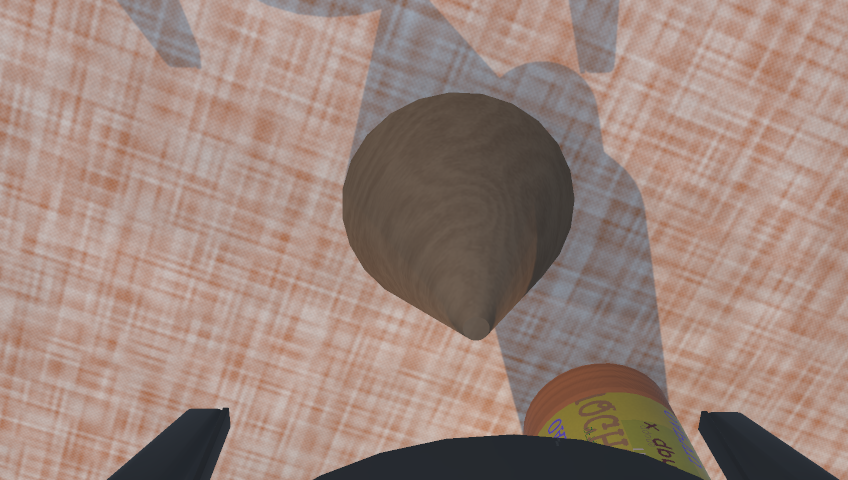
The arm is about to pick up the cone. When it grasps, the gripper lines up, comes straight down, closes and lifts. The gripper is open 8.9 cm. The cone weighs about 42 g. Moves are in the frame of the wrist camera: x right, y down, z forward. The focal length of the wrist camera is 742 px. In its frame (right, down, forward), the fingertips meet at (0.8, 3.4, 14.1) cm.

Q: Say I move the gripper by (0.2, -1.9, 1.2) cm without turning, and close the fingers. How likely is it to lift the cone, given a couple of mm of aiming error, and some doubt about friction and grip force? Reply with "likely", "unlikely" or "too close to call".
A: too close to call

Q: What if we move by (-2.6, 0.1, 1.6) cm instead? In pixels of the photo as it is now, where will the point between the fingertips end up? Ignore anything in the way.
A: (338, 402)

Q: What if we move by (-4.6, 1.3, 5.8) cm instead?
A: (280, 416)

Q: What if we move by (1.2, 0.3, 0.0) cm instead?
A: (526, 436)

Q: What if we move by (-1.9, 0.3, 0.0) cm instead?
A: (367, 436)

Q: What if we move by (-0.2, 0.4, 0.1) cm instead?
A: (457, 439)

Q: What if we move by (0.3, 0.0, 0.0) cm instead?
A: (481, 418)
